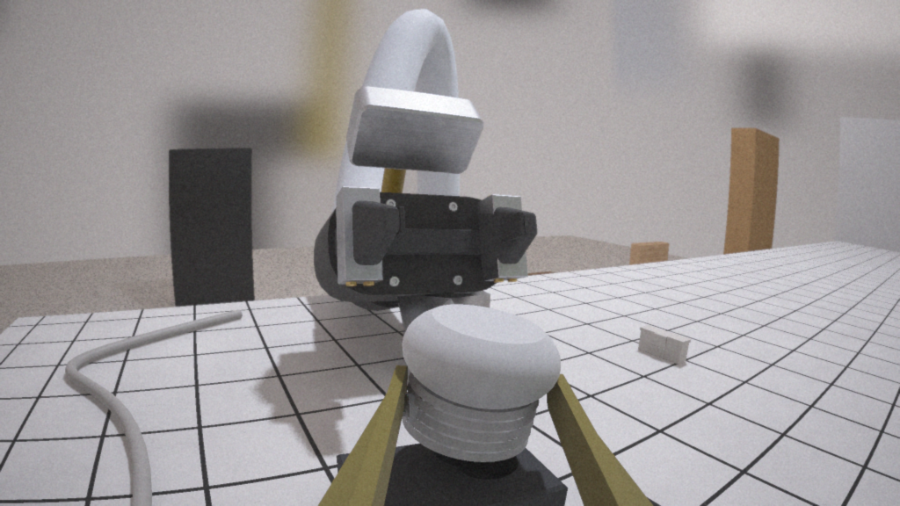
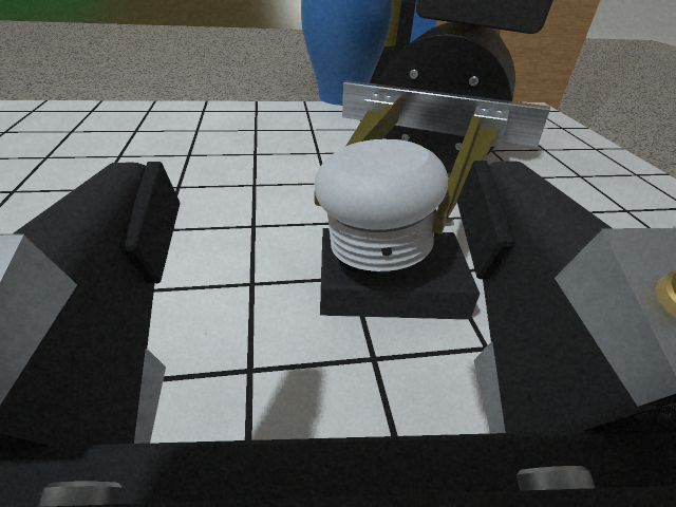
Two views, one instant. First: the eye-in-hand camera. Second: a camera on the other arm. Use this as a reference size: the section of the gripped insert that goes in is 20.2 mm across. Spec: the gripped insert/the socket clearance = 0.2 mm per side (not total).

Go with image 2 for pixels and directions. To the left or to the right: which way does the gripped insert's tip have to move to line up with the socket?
Left
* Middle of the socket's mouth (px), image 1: (486, 460)
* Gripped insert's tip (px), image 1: (460, 450)
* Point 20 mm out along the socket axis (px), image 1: (490, 406)
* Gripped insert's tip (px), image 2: (381, 258)

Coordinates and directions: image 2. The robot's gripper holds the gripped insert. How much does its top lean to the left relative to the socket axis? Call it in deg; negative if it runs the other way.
8

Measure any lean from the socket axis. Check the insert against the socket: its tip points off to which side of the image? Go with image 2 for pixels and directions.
Right
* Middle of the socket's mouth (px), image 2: (362, 257)
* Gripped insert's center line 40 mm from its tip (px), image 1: (486, 334)
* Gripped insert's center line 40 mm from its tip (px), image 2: (379, 166)

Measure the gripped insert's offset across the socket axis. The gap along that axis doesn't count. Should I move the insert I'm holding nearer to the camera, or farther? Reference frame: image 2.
I should move it farther.

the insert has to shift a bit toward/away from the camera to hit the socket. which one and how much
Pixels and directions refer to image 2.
away, 3.1 mm
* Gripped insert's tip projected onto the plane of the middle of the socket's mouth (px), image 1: (459, 458)
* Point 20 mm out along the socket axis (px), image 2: (367, 217)
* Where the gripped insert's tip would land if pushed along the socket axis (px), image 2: (380, 265)
